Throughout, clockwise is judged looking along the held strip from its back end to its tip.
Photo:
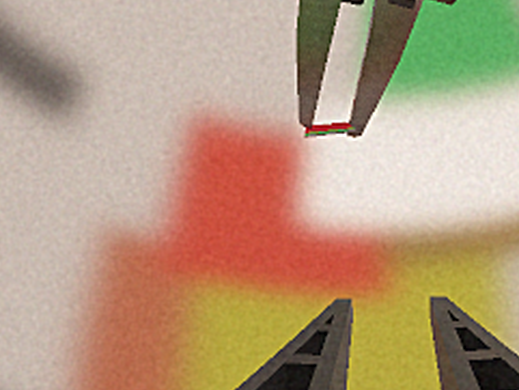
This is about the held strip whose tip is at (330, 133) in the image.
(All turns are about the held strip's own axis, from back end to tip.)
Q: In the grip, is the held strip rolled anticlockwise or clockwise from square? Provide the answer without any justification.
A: Clockwise
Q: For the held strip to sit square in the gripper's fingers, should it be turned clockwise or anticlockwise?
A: Anticlockwise
